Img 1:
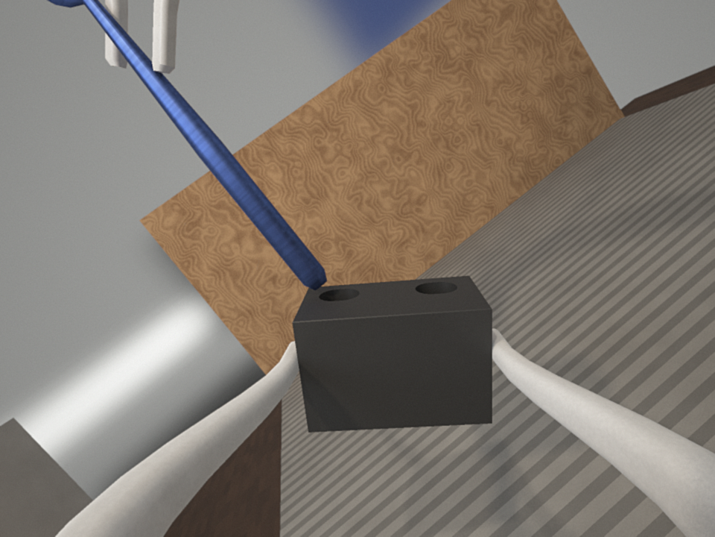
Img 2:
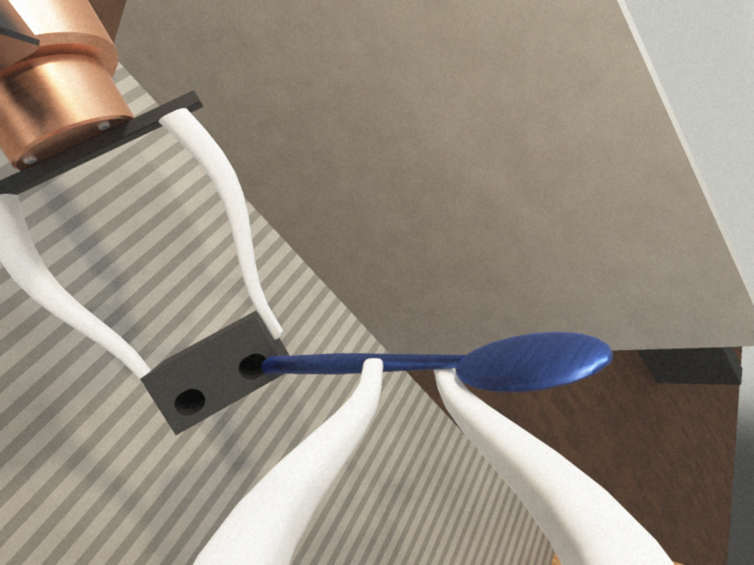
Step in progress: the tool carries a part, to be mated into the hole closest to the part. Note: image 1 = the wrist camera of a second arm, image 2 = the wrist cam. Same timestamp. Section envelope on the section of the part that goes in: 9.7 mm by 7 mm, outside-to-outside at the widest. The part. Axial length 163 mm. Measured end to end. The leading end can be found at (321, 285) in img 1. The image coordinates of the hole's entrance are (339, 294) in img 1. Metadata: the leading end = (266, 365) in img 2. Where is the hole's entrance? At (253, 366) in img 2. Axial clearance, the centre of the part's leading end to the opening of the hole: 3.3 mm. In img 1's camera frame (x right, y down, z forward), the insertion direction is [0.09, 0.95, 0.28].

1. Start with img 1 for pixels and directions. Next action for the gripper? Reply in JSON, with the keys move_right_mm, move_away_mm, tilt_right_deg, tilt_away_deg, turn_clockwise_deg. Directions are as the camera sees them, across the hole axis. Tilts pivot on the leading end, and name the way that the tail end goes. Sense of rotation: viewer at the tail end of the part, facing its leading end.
{"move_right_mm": 6.1, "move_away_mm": -2.9, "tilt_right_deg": 32, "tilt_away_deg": -11, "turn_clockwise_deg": -3}
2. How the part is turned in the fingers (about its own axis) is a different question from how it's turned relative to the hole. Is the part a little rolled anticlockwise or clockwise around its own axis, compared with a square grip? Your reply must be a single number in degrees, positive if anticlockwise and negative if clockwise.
28
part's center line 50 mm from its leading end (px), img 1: (231, 174)
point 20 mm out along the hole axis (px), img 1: (333, 240)
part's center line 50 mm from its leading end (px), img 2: (323, 363)
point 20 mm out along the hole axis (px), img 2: (249, 377)
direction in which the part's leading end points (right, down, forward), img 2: [-0.65, 0.15, 0.74]
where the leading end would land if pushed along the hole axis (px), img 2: (267, 363)
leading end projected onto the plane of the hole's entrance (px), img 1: (322, 294)
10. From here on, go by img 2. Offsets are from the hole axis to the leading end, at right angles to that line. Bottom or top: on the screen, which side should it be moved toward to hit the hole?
bottom
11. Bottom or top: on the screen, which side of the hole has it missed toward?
top
